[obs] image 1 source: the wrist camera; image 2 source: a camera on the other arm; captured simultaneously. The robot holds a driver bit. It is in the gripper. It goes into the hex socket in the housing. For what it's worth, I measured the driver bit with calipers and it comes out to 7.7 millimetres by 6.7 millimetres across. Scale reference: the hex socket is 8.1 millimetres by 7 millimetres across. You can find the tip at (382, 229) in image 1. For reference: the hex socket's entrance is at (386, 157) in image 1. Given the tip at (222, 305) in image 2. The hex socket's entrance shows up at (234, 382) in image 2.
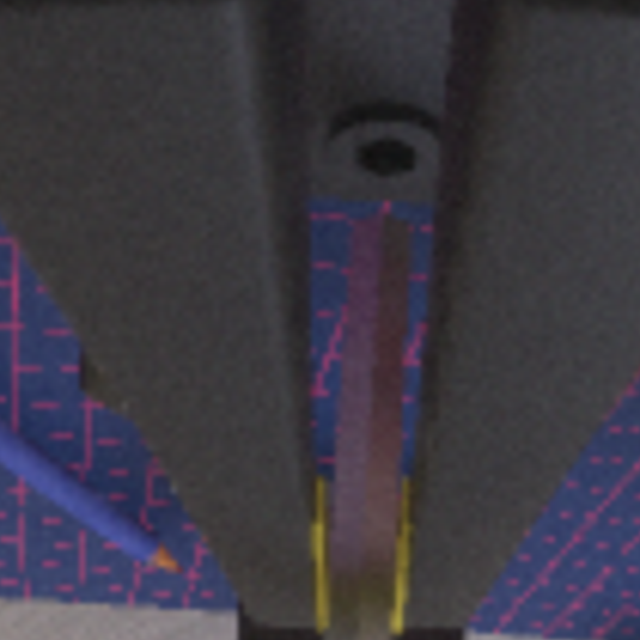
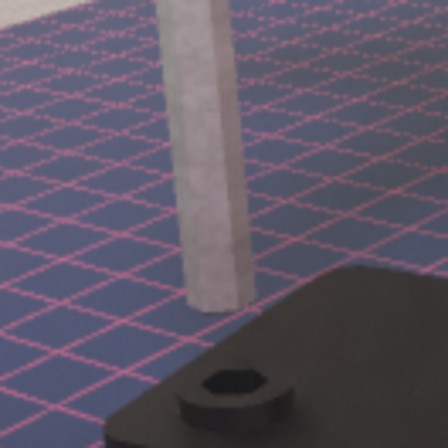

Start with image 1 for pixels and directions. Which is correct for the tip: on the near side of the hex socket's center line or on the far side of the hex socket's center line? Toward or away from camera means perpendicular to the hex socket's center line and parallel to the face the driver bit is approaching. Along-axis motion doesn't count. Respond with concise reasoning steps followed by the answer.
Image 1: tip at (382, 229), hex socket at (386, 157)
Image 2: tip at (222, 305), hex socket at (234, 382)
Let g be the gap along the axis, d the offset away from image 1's camera, and s the offset to the right in image 1
s ≈ -0.1 mm
In image 1 it looks 8.4 mm out along the axis: 0.79 g + 0.62 d = 8.4
In image 2 it looks 8.7 mm out along the axis: 0.91 g - 0.35 d - 0.22 s = 8.7
Solving: g = 9.9 mm, d = 0.9 mm
Answer: far side

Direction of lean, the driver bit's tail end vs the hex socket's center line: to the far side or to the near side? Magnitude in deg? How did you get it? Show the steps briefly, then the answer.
If it were straight, the driver bit would be seen about 55° from end-on
It's seen about 53° from end-on
Its tail end leans 55 - 53 = 2° to the near side, so its tip points to the far side
Answer: near side, 2°

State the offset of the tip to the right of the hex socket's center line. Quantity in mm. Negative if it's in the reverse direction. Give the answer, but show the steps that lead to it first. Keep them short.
Tip at (382, 229), hex socket at (386, 157)
Gap along the axis ≈ 9.9 mm
Pushed straight in, it lands at (384, 162)
Its miss has a component of 1.3 px left
Scale that way ≈ 8.65 px/mm
Offset = 1.3 / 8.65 = 0.2 mm
Answer: -0.2

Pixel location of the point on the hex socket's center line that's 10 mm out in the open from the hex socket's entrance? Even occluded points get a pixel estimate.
(384, 225)

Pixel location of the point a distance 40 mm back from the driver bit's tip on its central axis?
(363, 543)

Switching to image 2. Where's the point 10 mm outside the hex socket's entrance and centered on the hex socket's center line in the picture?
(227, 301)

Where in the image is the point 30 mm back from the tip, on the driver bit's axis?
(196, 42)

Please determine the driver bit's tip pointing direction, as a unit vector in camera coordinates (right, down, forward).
[0.05, 0.93, 0.37]

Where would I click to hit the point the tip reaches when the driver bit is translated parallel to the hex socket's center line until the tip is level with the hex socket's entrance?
(229, 385)
